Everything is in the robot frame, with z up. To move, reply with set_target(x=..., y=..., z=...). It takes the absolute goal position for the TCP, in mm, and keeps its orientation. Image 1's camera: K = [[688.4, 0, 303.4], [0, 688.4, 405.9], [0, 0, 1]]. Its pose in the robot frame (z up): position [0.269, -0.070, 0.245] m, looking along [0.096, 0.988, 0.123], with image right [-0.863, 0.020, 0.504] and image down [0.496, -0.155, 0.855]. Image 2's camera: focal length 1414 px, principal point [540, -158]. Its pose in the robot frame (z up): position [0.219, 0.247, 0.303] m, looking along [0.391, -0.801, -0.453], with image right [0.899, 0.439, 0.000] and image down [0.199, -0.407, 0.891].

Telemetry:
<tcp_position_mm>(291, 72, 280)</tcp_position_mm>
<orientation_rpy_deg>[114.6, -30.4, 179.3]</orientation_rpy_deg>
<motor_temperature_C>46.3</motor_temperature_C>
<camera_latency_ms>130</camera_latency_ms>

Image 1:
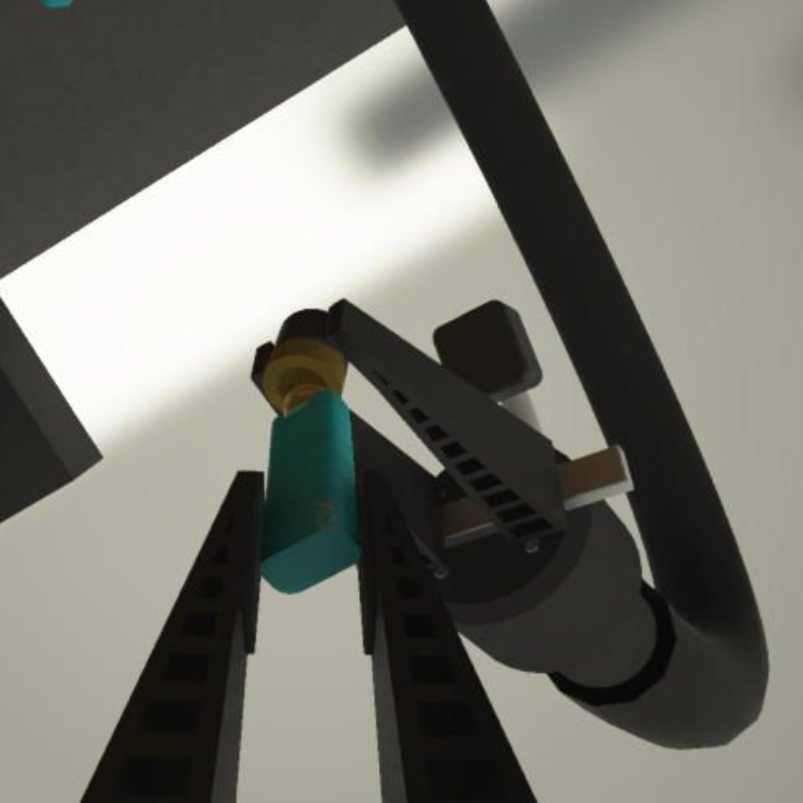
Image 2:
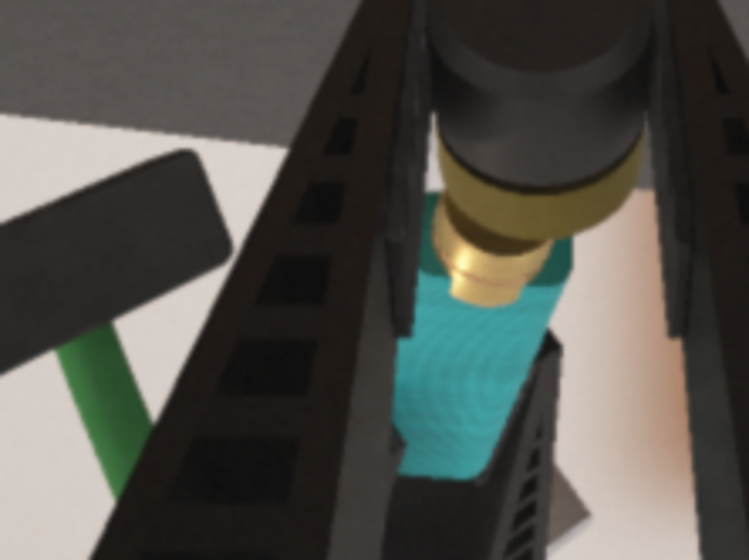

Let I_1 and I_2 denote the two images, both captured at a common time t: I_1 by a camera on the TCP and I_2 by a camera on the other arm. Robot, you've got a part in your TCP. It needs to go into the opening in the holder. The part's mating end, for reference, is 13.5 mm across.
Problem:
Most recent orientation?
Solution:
[114.6, -30.4, 179.3]
